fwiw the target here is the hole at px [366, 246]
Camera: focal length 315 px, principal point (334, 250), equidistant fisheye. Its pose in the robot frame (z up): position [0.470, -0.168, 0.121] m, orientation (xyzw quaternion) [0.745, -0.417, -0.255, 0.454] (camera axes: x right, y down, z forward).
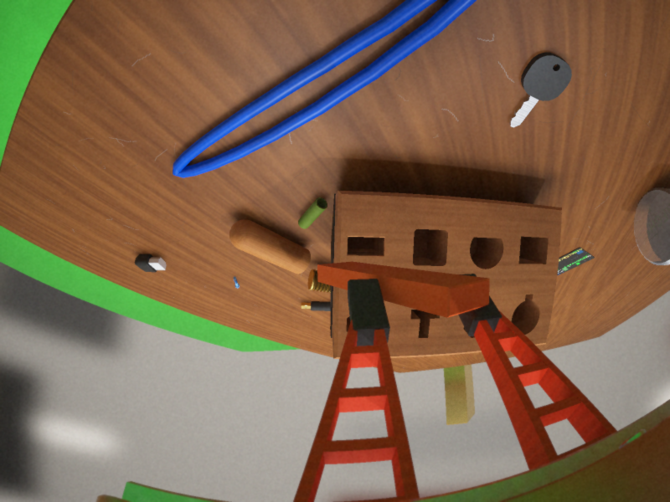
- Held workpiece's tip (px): (335, 271)
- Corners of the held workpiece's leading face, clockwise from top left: (316, 264), (351, 261), (352, 277), (317, 281)
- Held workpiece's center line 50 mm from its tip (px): (412, 286)
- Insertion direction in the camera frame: [-0.04, -0.11, 0.99]
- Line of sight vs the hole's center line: 9.4°
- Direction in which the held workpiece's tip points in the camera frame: [-0.46, -0.03, 0.89]
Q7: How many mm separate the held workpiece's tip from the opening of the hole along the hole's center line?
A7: Can't tell exactly from nearly end-on: roughly 13 to 31 mm. A side view would settle it.
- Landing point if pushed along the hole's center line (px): (333, 262)
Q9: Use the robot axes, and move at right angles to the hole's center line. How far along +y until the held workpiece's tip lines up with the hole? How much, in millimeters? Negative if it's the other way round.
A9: -12
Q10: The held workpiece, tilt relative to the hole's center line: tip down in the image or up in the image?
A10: Down
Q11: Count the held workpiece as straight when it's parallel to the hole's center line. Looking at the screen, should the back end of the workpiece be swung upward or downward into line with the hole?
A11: downward
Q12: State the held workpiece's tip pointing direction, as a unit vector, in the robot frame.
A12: [-0.90, -0.01, -0.44]
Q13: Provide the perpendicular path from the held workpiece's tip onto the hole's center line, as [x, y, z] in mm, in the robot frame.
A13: [12.4, -12.4, -7.3]
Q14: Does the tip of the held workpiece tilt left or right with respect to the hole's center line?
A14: Left
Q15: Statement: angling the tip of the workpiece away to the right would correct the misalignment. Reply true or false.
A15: true
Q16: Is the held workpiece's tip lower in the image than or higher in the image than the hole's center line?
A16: Lower
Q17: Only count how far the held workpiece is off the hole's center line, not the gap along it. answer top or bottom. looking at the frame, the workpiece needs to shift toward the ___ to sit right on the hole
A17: top
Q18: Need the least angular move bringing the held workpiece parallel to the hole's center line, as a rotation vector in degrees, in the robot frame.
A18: [-10, -11, 21]
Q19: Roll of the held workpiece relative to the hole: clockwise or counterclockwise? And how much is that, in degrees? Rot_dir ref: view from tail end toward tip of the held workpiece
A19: Counterclockwise, 3.1°
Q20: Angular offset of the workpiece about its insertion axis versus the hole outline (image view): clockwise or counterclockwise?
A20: counterclockwise
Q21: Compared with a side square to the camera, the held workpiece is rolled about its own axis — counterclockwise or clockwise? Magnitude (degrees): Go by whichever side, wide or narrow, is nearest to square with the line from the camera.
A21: Counterclockwise, 15.3°
